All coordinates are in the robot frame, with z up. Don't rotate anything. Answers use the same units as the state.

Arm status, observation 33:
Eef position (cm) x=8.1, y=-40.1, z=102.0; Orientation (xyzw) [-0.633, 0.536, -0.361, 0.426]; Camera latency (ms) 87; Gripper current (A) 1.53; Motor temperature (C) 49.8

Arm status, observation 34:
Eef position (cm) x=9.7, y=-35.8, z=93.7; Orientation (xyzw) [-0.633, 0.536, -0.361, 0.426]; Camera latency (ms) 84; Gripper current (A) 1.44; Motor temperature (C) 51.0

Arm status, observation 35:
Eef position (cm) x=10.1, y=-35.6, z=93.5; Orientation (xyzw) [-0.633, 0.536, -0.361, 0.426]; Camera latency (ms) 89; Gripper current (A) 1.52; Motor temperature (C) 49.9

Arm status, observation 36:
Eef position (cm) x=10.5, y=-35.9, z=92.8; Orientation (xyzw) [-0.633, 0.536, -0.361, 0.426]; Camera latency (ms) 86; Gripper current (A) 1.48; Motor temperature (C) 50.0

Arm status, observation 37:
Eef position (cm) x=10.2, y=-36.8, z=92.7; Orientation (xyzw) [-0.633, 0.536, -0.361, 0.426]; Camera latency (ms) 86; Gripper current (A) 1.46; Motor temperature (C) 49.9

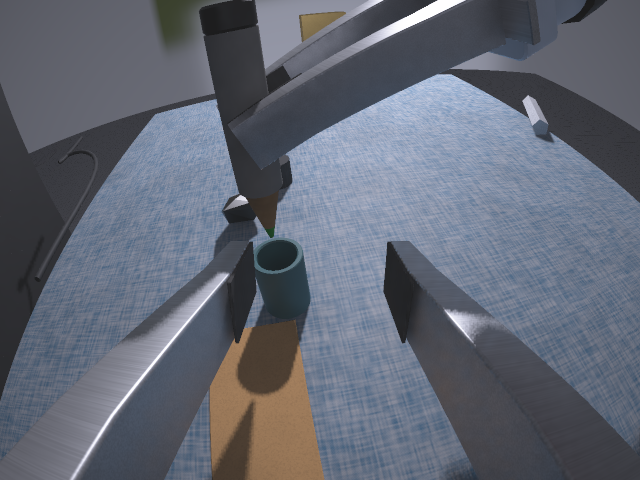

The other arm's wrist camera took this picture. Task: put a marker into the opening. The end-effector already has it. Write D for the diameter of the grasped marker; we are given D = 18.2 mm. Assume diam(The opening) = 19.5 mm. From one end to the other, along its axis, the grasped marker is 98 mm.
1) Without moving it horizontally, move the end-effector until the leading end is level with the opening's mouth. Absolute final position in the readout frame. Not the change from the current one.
x=10.2, y=-36.8, z=91.6

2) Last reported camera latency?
86 ms

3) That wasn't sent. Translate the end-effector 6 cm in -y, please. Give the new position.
x=10.2, y=-42.8, z=92.7

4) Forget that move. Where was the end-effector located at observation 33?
x=8.1, y=-40.1, z=102.0
